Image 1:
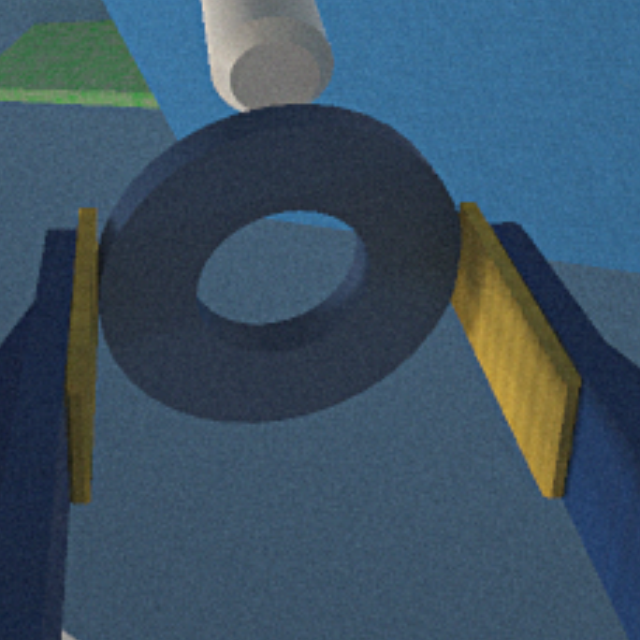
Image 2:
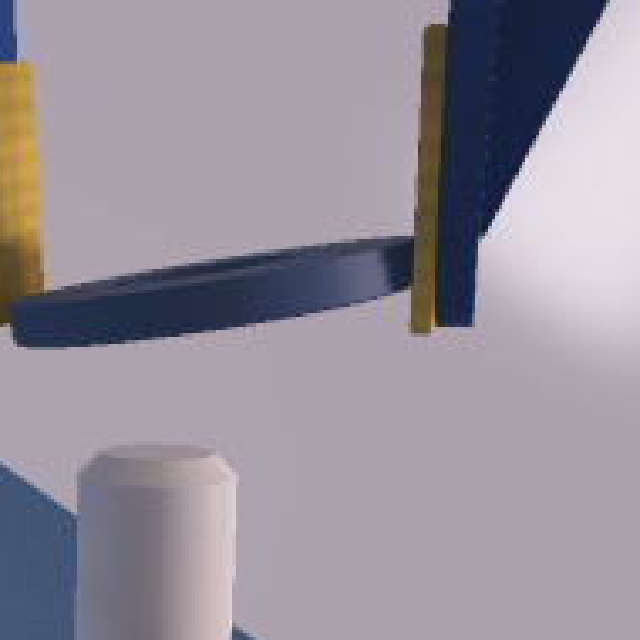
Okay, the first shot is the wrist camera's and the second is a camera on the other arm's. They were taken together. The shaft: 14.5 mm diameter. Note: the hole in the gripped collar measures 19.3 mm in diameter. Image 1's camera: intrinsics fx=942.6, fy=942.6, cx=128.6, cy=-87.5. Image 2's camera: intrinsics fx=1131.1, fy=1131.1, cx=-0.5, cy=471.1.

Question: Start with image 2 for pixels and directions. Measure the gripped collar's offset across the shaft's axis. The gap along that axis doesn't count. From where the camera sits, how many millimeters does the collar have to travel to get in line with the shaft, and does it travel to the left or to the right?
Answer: 4.7 mm, to the left

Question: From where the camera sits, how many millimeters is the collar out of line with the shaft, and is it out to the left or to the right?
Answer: 4.7 mm, to the right

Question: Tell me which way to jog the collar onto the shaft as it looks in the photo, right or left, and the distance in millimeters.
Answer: Left, 4.7 millimeters

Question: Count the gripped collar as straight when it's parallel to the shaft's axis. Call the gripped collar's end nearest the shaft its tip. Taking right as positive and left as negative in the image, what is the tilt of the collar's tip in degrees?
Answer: 9°

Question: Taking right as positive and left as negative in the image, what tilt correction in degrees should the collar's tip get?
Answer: -9°

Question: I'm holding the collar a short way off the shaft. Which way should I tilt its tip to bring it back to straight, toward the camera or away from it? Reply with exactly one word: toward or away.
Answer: toward

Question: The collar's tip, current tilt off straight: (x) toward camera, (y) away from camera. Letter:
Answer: y

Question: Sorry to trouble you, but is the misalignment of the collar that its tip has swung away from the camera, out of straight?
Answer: Yes

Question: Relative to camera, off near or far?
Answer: Far

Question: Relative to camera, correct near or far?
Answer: Near
